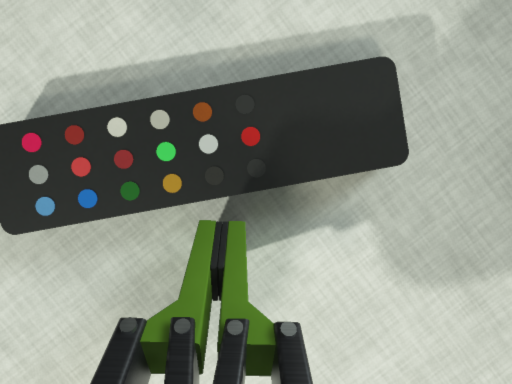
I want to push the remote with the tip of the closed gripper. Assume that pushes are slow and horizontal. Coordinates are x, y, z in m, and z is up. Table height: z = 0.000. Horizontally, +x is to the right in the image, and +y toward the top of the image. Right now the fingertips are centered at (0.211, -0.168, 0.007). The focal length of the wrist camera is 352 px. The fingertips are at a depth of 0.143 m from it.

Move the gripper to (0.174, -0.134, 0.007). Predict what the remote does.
It slides, and turns clockwise by about 20° (seen from above).

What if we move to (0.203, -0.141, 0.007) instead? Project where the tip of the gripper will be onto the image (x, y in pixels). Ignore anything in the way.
(202, 171)

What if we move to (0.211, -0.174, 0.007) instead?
(224, 252)
